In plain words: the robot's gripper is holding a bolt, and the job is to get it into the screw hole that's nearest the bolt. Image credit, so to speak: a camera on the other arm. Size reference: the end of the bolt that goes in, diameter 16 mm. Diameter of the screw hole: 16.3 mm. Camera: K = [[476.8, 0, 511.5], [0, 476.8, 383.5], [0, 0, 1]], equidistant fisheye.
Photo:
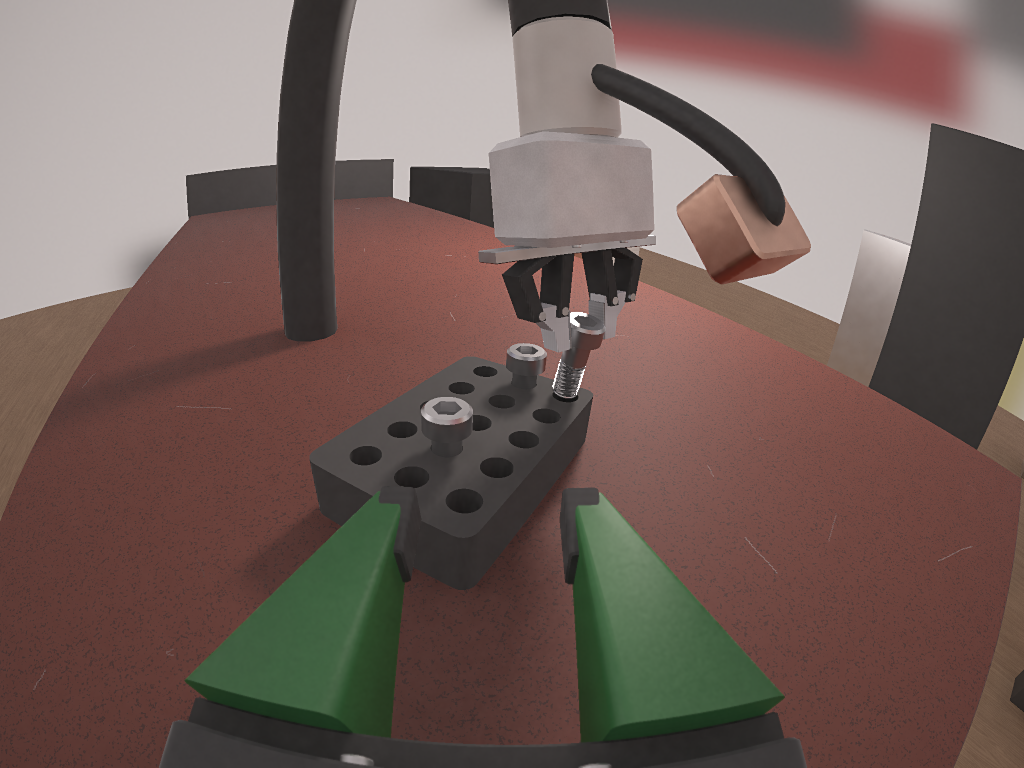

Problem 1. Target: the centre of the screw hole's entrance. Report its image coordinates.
(565, 395)
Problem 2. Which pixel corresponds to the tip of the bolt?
(564, 391)
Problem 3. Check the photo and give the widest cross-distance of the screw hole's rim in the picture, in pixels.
26
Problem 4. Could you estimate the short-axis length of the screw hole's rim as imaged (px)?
12
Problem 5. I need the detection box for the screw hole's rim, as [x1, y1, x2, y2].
[552, 389, 578, 402]
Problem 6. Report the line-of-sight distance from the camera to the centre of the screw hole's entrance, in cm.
29.3 cm
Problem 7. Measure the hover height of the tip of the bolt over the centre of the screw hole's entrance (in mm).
2
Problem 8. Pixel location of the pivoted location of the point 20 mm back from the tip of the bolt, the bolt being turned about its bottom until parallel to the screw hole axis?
(568, 362)
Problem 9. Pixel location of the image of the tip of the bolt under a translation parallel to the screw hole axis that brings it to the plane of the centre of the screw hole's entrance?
(563, 394)
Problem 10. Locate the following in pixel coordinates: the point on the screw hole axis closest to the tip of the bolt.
(565, 392)
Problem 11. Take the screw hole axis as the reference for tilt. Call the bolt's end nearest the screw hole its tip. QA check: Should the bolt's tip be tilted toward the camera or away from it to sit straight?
The tip should be tilted 6° toward the camera.
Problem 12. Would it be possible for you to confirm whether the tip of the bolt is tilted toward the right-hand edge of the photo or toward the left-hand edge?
It is tilted toward the left-hand edge.
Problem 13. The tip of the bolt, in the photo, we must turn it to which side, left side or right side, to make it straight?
right
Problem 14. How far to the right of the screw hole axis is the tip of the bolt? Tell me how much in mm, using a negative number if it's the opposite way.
-1
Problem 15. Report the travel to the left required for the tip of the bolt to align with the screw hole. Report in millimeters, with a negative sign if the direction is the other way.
-1
